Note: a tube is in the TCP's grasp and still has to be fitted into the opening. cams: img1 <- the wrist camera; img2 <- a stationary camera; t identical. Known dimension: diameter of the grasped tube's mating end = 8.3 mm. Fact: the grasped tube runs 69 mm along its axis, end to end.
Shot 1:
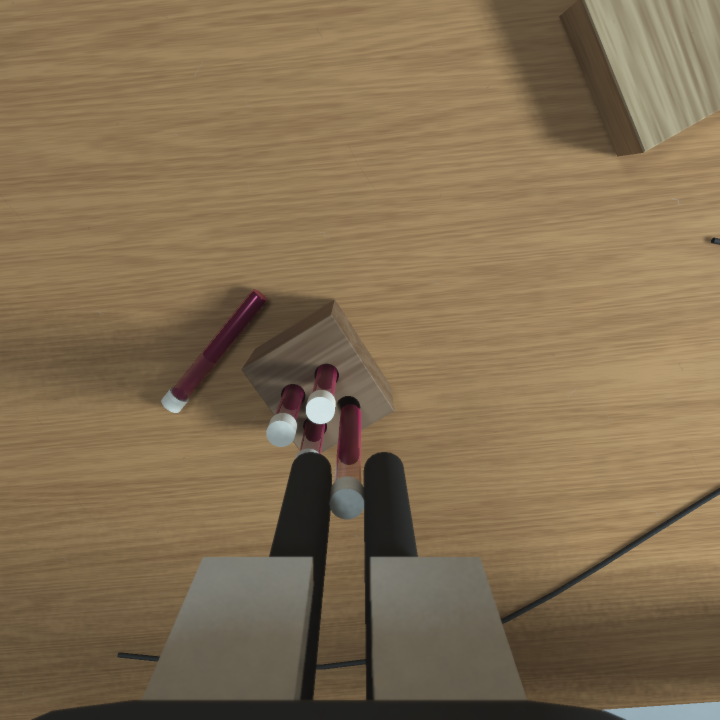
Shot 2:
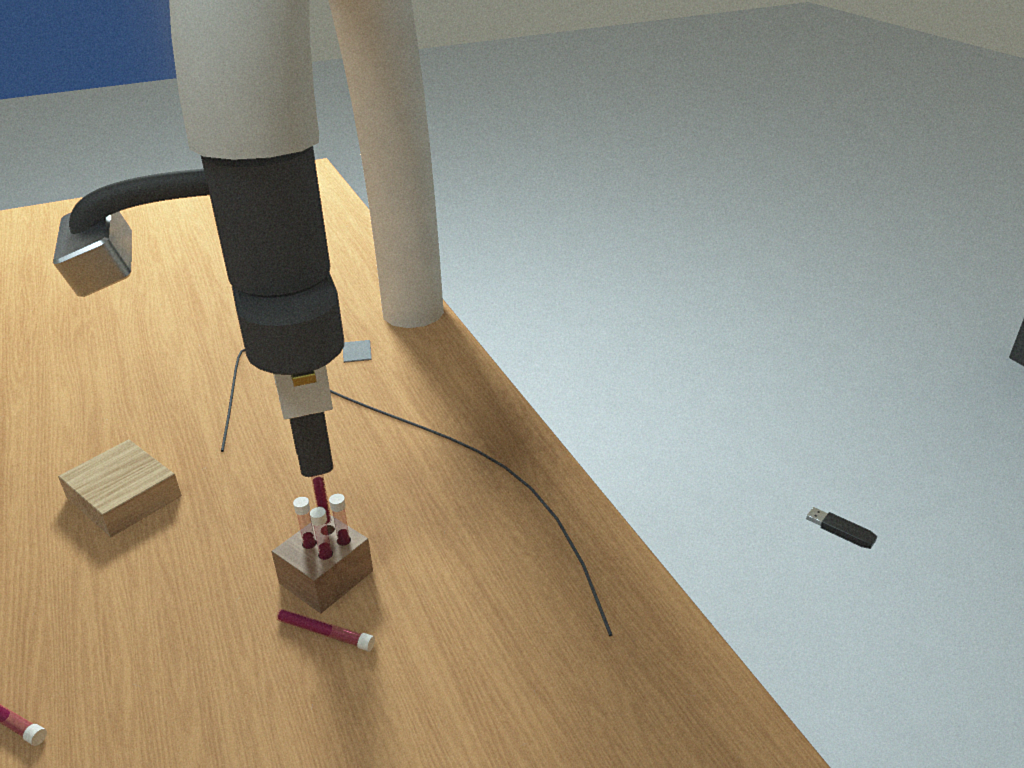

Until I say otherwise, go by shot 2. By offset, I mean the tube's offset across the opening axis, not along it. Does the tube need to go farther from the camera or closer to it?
Closer to the camera, by 1.1 mm.
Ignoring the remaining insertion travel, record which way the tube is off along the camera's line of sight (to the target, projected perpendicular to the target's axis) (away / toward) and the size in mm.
Away, 1.1 mm
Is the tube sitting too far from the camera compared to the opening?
Yes
